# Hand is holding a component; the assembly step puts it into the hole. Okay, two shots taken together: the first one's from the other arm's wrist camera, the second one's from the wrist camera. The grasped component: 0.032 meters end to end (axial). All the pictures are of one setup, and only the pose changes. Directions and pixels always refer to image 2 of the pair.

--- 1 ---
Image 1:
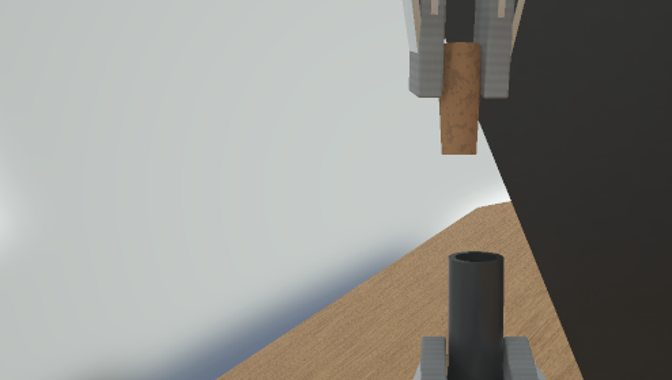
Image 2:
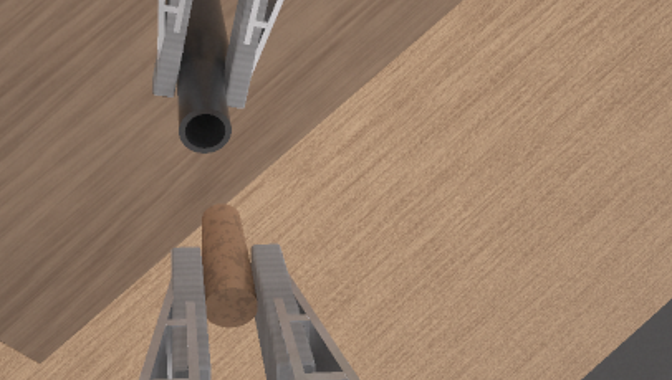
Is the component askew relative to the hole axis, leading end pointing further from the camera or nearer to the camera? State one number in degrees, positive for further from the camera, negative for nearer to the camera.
0

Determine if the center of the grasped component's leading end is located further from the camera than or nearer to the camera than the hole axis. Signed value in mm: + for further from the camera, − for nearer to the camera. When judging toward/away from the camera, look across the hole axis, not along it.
+9.9

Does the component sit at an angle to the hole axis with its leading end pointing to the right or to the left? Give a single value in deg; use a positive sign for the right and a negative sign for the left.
0

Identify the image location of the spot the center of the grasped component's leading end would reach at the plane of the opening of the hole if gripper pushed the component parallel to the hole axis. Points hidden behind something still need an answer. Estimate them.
[214, 157]

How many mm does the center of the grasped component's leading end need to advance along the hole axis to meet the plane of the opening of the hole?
29.1 mm

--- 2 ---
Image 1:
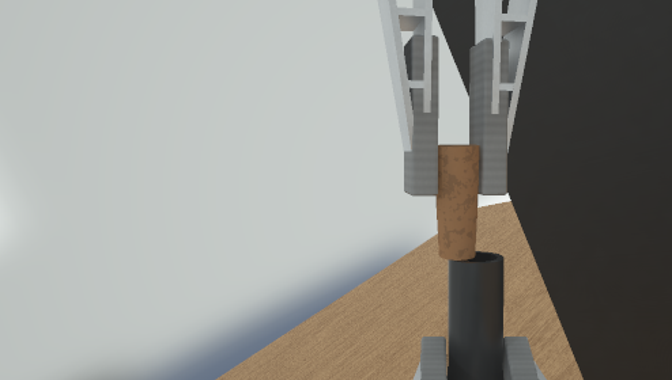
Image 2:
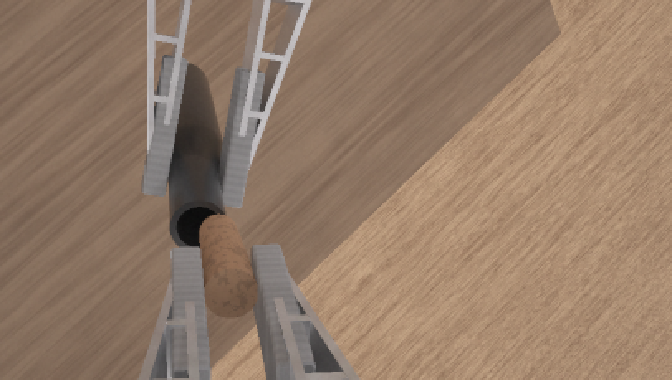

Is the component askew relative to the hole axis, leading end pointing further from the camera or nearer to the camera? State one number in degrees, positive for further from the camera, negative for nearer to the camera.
+2

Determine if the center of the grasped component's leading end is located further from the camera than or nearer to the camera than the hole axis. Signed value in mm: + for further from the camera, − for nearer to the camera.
+2.0

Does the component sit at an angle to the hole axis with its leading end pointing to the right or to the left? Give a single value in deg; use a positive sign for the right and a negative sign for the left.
-1

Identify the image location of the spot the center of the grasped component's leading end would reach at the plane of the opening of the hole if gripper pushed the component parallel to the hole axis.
[218, 231]

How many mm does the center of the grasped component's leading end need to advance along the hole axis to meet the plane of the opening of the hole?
0.3 mm

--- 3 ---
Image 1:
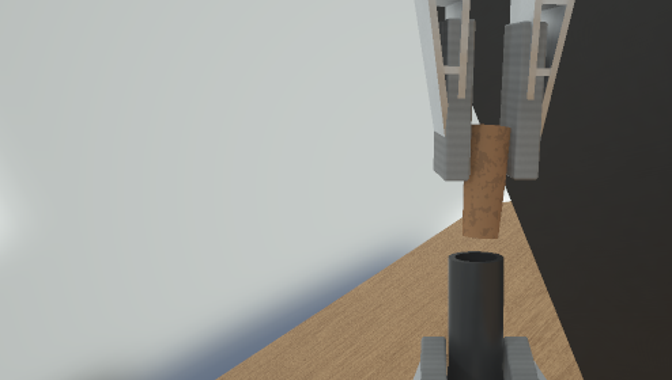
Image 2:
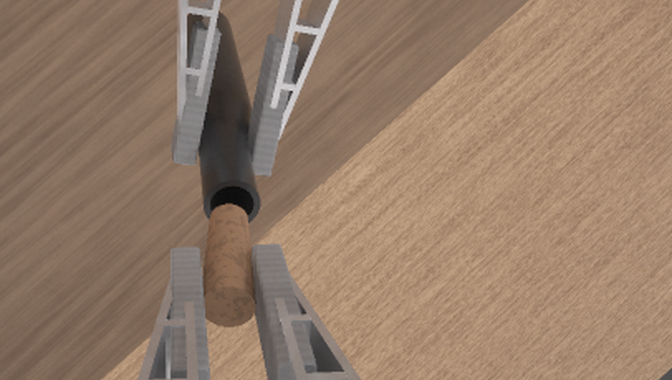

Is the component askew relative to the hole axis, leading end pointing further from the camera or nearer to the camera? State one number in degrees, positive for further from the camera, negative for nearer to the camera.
-2

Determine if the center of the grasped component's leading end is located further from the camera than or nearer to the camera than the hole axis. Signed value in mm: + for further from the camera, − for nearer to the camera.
+0.6

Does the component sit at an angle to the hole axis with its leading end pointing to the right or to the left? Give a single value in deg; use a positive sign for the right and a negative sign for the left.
+5

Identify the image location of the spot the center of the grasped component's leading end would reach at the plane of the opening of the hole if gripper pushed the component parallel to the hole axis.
[227, 207]

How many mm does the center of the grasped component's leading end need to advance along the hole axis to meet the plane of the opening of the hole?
5.8 mm

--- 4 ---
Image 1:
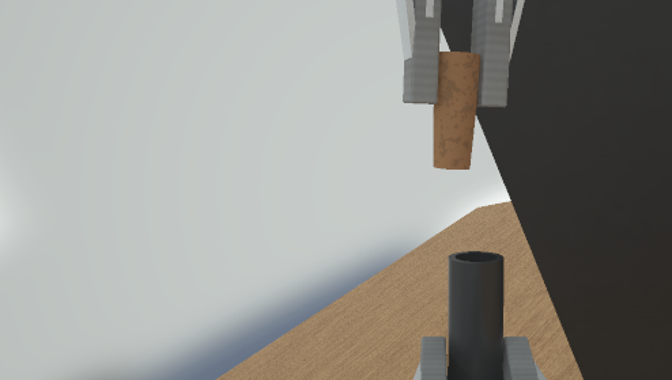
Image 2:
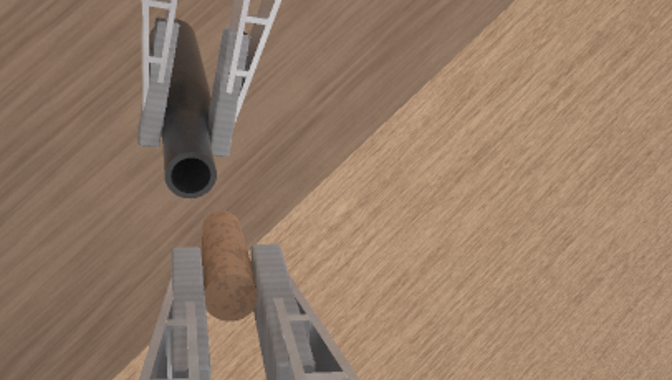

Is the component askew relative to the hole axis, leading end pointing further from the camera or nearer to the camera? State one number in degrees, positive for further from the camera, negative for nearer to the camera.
+3

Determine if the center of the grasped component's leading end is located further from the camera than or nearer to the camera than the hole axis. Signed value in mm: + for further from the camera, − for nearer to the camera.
+3.4

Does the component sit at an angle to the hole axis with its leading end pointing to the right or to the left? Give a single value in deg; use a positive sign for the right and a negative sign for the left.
+2

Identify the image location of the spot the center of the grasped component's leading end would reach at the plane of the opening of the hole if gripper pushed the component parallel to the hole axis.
[212, 181]

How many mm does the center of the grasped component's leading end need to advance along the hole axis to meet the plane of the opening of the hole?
25.5 mm
